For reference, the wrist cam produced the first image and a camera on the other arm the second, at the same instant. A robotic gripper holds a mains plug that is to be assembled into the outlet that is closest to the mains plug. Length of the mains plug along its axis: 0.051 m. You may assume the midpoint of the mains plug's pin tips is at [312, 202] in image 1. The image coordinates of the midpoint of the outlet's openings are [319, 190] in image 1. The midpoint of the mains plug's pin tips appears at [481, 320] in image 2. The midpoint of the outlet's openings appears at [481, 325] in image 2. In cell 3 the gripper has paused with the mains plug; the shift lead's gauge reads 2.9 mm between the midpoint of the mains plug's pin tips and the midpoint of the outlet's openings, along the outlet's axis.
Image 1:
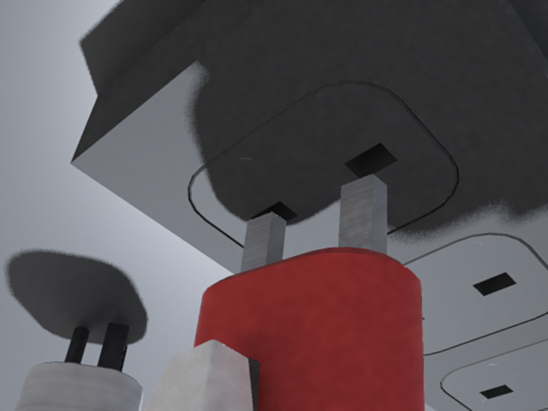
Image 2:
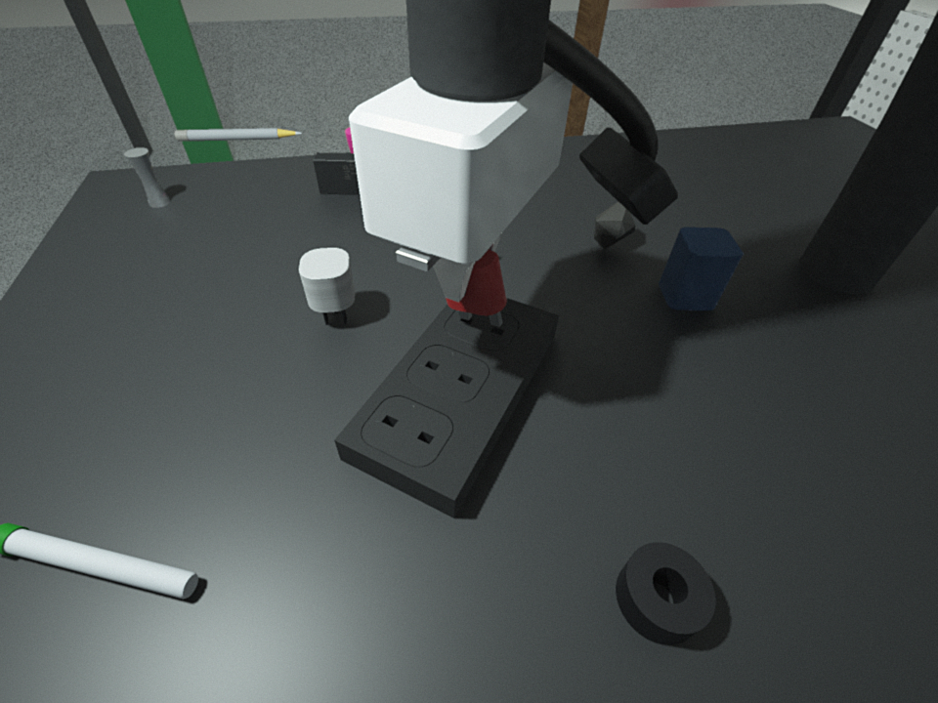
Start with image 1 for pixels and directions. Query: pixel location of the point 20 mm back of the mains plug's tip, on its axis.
[303, 309]
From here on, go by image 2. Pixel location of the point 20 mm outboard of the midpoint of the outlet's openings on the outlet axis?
[483, 301]
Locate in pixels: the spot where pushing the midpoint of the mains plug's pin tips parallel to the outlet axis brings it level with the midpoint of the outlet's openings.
[481, 324]
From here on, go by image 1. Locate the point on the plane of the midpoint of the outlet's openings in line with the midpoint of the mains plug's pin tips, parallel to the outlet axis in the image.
[312, 190]
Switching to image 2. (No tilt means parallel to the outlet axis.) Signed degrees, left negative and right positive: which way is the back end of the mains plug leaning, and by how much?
-13°
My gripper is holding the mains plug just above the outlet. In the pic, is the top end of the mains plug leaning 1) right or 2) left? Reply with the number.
2
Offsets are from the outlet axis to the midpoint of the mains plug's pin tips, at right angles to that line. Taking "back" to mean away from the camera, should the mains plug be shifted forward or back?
forward
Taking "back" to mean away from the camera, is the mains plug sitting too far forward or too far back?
too far back
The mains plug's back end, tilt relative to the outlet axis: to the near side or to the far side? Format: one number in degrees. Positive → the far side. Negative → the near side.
-2
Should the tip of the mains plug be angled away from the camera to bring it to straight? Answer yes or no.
no
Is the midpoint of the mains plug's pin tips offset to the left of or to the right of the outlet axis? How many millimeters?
0.6 mm left
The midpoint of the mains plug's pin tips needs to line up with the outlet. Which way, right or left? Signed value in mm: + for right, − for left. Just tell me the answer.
+0.6
